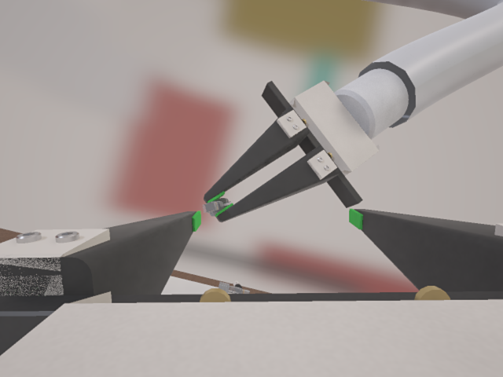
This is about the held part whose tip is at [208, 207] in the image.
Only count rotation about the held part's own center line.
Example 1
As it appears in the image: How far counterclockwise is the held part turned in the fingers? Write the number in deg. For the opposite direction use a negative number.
-20

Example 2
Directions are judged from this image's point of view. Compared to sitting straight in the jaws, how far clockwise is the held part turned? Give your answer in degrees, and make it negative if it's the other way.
20
